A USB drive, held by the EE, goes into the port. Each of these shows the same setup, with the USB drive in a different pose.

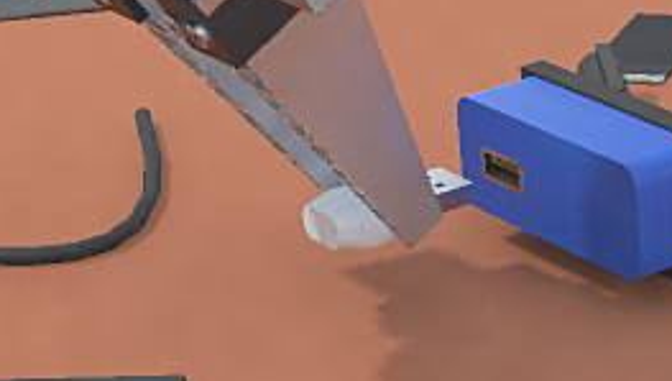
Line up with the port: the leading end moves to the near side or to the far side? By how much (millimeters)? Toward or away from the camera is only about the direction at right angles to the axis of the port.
0 mm

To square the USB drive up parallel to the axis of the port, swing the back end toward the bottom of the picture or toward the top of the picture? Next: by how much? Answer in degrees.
0°

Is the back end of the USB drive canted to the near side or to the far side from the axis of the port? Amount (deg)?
0°
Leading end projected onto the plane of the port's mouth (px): (502, 170)

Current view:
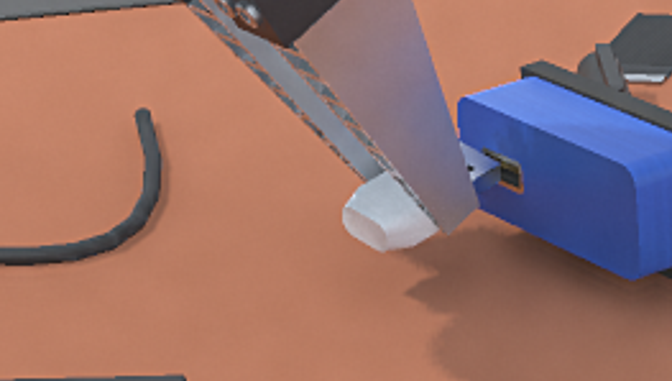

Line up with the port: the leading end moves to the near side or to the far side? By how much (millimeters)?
Near side, 5 mm

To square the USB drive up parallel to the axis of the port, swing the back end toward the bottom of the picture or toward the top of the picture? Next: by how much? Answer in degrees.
Up, 11°

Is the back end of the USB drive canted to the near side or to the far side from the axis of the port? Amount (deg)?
Near side, 5°
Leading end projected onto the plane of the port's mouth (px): (486, 159)

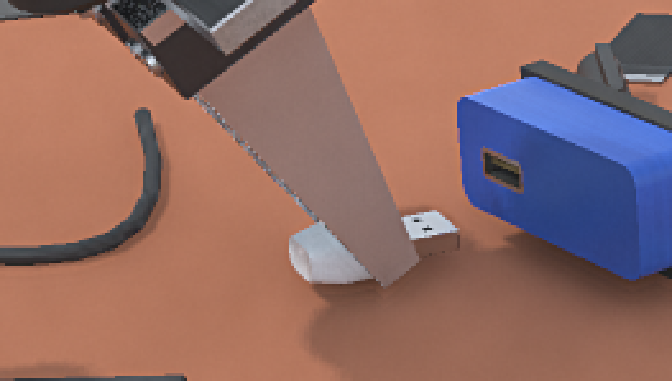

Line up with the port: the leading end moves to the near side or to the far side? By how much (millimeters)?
Near side, 12 mm

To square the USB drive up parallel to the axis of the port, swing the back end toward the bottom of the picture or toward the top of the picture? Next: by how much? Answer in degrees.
Down, 6°

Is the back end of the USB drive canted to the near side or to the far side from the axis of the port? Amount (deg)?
Far side, 10°
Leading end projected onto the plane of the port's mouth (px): (487, 217)

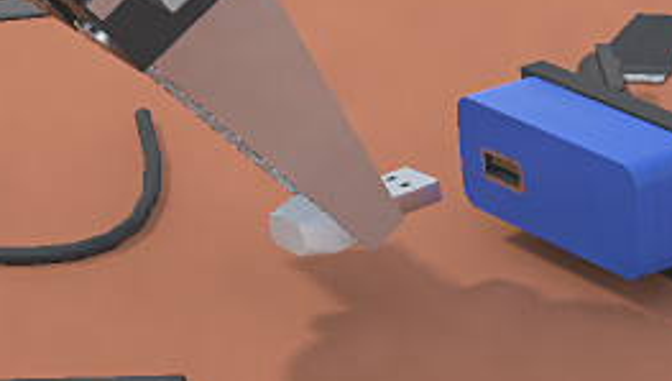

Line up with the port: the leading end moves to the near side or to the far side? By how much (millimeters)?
Far side, 3 mm

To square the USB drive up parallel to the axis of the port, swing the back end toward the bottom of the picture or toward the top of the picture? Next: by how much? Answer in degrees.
Up, 3°

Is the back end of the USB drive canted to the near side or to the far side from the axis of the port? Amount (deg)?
Far side, 1°
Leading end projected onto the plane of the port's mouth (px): (507, 157)

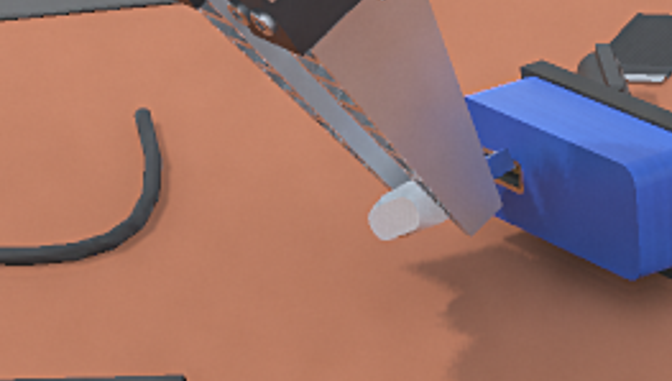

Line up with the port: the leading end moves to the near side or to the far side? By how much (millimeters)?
Far side, 1 mm

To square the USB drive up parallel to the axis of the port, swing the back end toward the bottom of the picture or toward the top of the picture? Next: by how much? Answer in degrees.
Up, 7°

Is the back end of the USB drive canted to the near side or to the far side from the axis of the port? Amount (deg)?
Near side, 18°
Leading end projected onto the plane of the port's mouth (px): (501, 162)

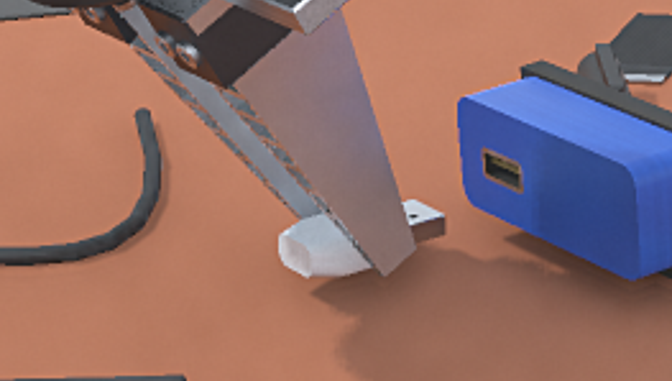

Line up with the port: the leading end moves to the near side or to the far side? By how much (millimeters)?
Near side, 14 mm

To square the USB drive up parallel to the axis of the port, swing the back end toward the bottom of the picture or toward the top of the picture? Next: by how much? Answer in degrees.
Down, 2°

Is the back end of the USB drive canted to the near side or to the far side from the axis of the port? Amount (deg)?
0°
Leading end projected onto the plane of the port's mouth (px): (475, 202)

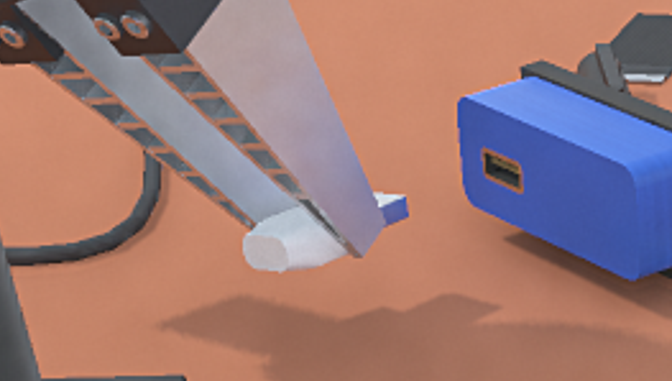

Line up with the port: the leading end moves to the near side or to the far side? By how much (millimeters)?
Far side, 3 mm

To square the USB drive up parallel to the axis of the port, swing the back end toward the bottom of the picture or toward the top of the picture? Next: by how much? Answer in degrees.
Up, 3°

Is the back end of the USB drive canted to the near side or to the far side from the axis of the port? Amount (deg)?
Near side, 10°
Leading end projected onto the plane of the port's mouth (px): (508, 166)

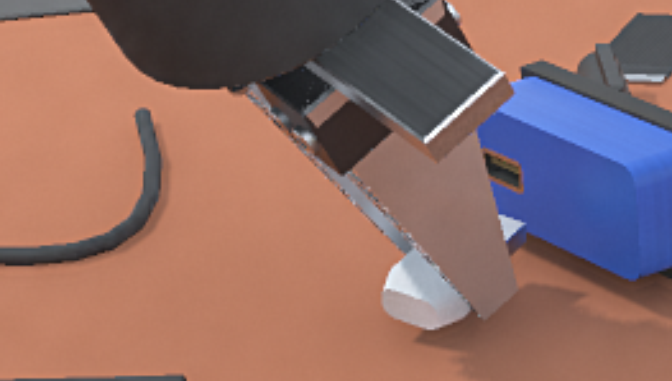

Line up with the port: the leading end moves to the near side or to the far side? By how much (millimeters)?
Far side, 10 mm

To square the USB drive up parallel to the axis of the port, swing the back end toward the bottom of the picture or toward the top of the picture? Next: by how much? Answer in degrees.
Up, 18°

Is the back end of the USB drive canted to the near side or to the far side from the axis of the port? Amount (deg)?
Near side, 14°
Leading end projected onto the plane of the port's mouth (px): (541, 210)
